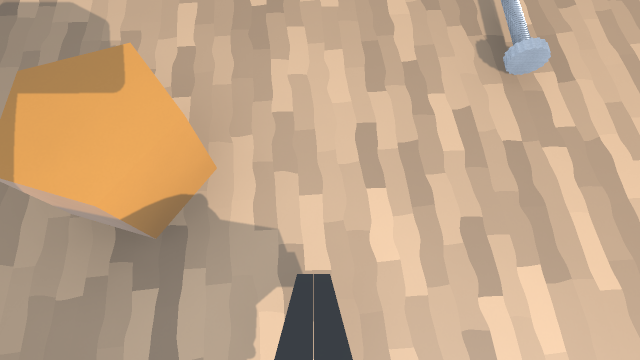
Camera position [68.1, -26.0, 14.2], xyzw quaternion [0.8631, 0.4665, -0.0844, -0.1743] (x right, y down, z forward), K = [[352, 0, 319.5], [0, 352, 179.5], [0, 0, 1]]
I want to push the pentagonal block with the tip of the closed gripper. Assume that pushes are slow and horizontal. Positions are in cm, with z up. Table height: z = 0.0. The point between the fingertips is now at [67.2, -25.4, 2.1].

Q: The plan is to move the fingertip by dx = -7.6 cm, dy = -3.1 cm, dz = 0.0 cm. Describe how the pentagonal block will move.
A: It slides along with almost no turn.
